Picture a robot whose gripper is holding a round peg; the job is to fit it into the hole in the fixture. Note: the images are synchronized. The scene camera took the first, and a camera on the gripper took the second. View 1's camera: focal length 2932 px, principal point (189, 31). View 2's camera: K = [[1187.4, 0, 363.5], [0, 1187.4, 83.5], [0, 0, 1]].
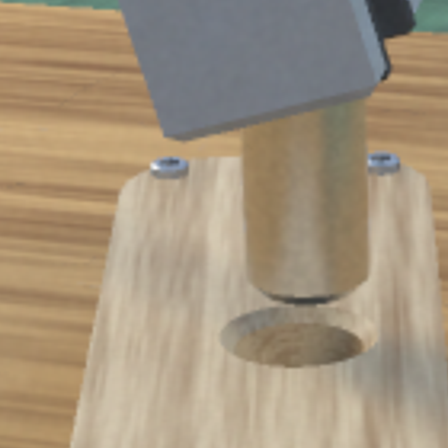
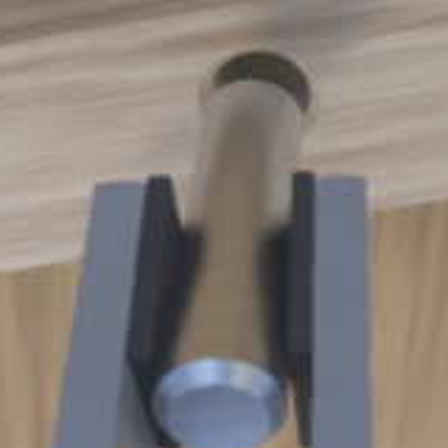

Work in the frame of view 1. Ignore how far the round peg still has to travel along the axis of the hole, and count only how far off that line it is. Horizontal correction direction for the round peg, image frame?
left
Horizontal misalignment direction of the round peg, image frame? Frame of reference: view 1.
right
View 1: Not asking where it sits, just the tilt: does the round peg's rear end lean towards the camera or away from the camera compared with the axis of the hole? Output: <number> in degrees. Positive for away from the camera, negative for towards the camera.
0
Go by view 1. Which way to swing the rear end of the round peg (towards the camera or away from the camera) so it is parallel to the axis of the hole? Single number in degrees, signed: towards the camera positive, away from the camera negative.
0
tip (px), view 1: (308, 287)
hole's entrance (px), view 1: (298, 335)
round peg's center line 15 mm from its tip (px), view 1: (304, 146)
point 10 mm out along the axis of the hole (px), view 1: (295, 242)
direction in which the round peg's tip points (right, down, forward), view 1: [0.04, 0.96, 0.29]
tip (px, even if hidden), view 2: (253, 115)
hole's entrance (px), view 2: (259, 100)
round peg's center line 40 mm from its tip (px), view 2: (227, 347)
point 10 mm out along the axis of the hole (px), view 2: (254, 145)
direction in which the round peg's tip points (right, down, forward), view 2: [-0.01, -0.54, 0.84]
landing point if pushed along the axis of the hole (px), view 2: (256, 93)
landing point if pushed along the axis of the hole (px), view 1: (309, 334)
